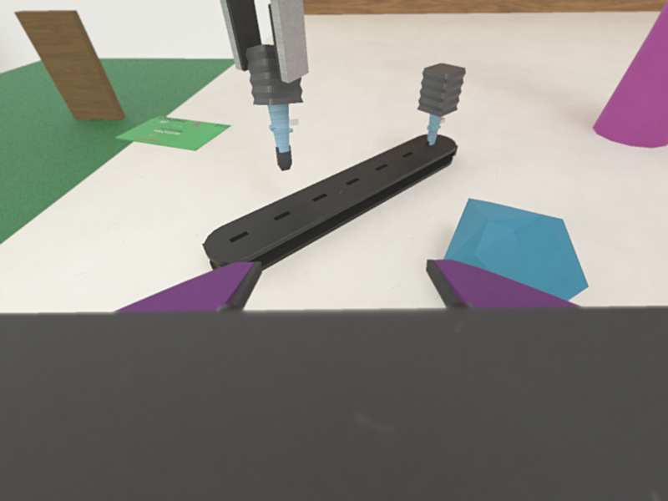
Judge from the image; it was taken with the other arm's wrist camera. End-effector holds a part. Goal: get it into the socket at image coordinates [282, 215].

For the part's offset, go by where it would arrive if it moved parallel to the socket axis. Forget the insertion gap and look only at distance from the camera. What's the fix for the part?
Move it toward the camera.
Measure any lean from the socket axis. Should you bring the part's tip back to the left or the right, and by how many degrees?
The right, 2°
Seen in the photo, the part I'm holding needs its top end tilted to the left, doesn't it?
Yes
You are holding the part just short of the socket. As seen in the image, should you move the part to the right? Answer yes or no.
No
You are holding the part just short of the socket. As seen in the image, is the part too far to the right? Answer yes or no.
Yes
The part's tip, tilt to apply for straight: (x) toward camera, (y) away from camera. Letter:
y
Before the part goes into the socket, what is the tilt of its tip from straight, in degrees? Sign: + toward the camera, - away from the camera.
+16°
